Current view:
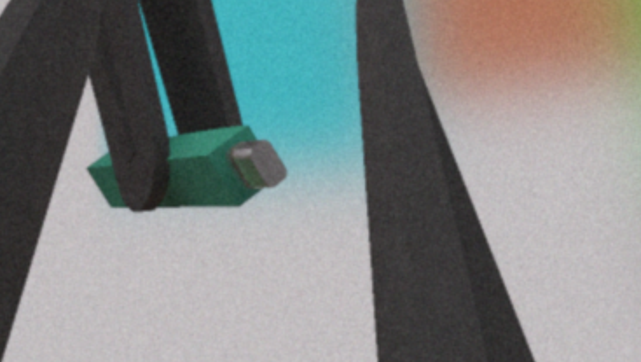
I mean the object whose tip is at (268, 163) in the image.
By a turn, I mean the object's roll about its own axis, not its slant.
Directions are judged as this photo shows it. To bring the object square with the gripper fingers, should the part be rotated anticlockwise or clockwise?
clockwise

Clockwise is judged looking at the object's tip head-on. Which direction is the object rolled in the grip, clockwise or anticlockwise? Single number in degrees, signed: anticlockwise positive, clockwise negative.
+31

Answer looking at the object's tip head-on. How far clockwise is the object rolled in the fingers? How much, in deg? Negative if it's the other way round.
-31
